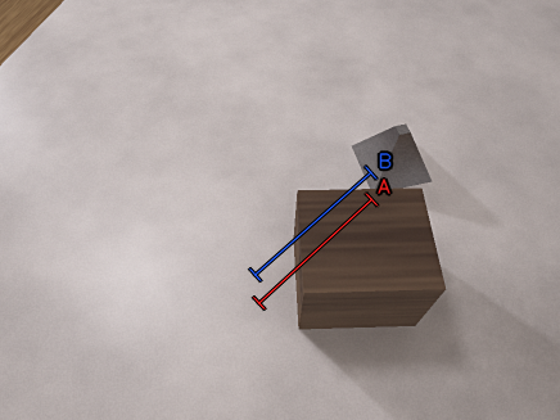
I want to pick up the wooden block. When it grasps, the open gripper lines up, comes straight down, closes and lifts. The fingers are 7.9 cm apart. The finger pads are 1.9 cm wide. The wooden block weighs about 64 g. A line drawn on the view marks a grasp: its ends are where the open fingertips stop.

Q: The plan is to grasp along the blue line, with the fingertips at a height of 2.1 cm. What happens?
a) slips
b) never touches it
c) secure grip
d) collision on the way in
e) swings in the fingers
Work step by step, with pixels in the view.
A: Open fingertips: (255, 274) and (370, 172)
Way in: clear.
The fingers overlap it by 2.1 cm from their tips.
They meet a corner or a slope.
That's too steep for friction to hold.
Answer: a
